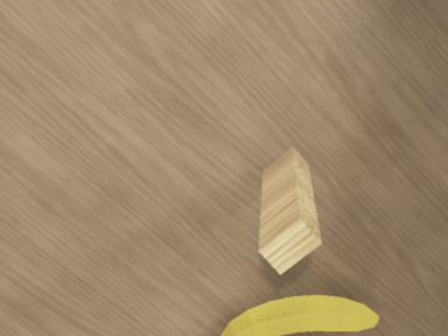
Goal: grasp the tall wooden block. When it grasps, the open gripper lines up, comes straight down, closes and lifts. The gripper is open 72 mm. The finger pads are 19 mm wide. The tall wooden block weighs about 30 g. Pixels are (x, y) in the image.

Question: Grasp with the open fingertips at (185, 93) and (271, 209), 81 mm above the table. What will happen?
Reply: A finger hits the tall wooden block on the way in.
